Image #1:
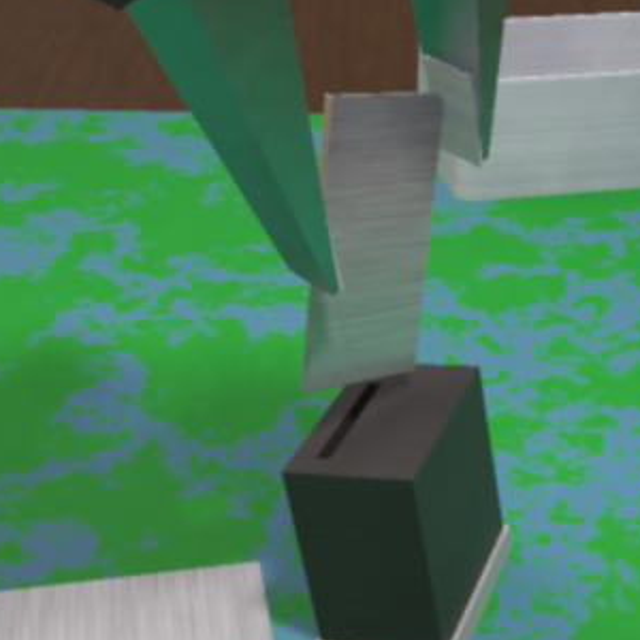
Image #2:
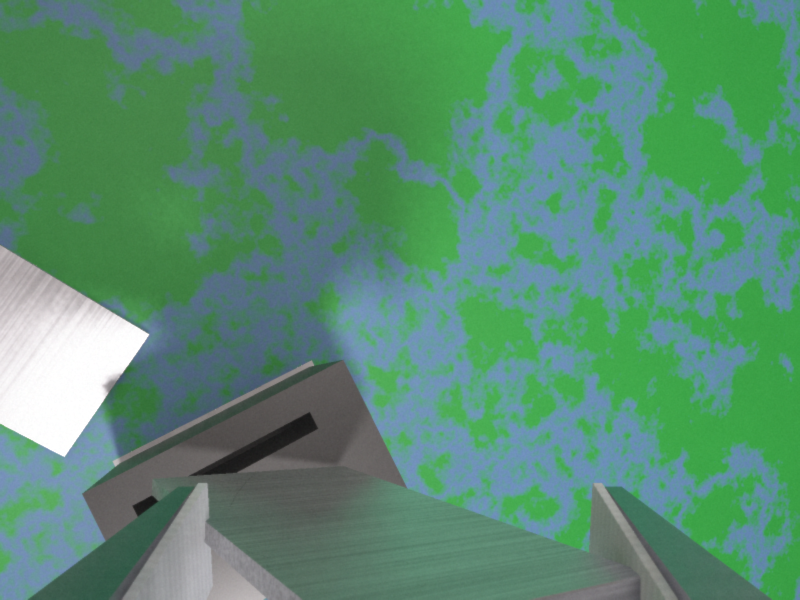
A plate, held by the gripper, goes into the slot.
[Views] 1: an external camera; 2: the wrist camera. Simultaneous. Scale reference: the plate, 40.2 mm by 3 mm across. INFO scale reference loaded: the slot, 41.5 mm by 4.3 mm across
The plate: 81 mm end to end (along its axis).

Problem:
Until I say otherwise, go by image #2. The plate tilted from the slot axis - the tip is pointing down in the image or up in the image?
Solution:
up
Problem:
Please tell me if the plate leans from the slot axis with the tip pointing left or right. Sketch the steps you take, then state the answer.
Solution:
Tip at (254, 478)
50 mm back along its center line: (374, 540)
If it were straight, that would be at (274, 526)
The difference has a component of 102.9 px right
At about 7.19 px/mm, that's 102.9 / 7.19 = 14.3 mm
Its back end leans asin(14.3 / 50) = 17° that way, so its tip points left
Final answer: left
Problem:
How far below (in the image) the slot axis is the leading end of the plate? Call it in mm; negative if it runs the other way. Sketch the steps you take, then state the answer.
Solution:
Tip at (254, 478), slot at (228, 465)
Gap along the axis ≈ 10.9 mm
Pushed straight in, it lands at (251, 472)
Its miss has a component of 7.4 px down in the image
Scale that way ≈ 4.69 px/mm
Offset = 7.4 / 4.69 = 1.6 mm
Final answer: 1.6
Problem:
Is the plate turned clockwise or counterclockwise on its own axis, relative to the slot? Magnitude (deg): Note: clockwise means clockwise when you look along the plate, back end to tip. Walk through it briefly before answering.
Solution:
Across its tip, its midline runs from (253, 486) to (254, 471)
Matched to the slot, that would run from (257, 485) to (251, 472)
So it's rolled about 28° clockwise
Final answer: clockwise, 28 deg
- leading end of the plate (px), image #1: (359, 380)
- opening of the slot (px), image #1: (350, 418)
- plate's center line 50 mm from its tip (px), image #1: (376, 208)
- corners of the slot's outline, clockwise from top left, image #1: (369, 382), (382, 382), (329, 459), (315, 458)
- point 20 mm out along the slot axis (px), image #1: (337, 357)
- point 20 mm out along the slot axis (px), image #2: (231, 477)
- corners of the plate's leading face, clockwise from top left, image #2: (152, 478), (342, 465), (341, 479), (151, 494)
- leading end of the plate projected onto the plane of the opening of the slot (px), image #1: (366, 413)
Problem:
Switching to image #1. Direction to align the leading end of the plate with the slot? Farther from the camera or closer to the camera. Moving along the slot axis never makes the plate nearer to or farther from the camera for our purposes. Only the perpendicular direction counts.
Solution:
closer
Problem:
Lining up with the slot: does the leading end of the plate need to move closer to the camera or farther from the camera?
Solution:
closer
